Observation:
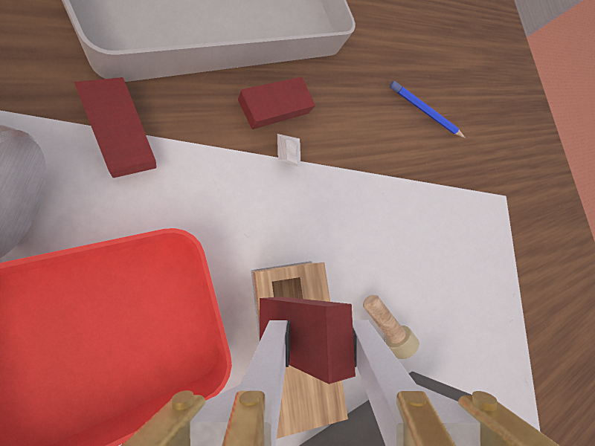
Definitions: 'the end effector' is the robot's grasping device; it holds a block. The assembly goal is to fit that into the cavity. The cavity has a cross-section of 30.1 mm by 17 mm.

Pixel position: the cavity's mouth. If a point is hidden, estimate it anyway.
(289, 305)

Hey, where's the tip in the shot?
(269, 322)

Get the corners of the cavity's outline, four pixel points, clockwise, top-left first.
(271, 281), (300, 277), (307, 329), (278, 334)

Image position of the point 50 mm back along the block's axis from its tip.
(331, 339)

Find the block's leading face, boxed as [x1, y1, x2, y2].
[260, 298, 279, 348]

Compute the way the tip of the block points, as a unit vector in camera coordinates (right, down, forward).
[-0.54, 0.16, 0.82]

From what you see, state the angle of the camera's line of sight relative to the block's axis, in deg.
29°

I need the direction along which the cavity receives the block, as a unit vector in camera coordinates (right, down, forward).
[-0.20, 0.15, 0.97]

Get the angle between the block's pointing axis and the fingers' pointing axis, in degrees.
36°

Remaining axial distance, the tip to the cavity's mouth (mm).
Unclear from nearly end-on: roughly 10 to 28 mm. A look from the side would settle it.

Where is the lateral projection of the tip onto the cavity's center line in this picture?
(294, 309)

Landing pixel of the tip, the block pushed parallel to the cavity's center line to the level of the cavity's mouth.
(267, 317)

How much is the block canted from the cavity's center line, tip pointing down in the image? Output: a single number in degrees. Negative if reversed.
2

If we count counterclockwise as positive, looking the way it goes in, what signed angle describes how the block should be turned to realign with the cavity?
8°

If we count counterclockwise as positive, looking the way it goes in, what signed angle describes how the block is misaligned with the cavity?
-8°

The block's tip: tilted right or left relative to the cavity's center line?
left

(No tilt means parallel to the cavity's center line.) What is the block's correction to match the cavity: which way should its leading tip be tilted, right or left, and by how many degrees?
Right, 22 degrees

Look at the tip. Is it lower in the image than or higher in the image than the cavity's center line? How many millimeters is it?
lower, 6.4 mm

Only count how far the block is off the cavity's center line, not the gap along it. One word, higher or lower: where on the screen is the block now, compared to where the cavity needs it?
lower

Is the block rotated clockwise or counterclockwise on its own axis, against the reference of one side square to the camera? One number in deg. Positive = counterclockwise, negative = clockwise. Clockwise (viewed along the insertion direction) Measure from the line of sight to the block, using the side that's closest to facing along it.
18
